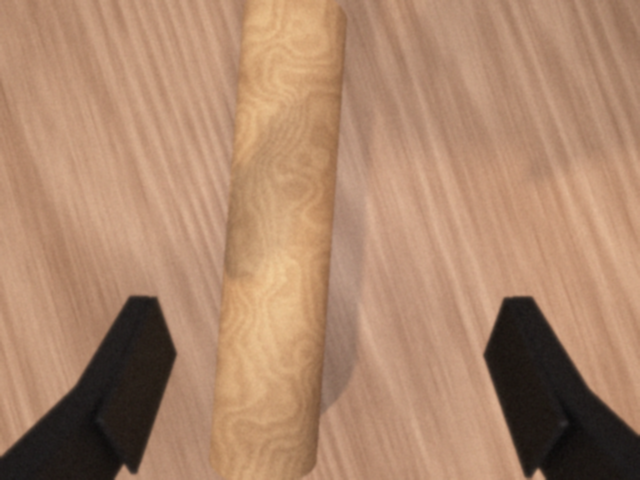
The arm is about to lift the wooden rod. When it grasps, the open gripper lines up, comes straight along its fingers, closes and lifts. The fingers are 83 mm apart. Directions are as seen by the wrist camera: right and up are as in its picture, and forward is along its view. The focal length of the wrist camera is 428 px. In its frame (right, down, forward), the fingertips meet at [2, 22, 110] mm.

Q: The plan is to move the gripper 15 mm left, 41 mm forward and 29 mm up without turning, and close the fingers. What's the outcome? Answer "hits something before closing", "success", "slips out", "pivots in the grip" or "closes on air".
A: success

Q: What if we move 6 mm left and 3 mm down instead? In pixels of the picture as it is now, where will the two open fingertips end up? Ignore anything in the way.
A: [145, 339] and [469, 340]

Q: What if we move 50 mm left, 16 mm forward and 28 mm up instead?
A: [19, 222] and [298, 221]

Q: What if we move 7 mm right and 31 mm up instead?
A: [194, 205] and [518, 204]

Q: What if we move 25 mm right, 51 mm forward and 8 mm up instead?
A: [282, 278] and [504, 278]

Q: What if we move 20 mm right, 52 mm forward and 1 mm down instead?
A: [268, 300] and [489, 301]

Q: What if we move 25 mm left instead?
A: [71, 326] and [393, 327]

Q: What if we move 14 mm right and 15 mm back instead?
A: [205, 339] and [582, 341]

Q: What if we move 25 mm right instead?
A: [266, 326] and [591, 327]
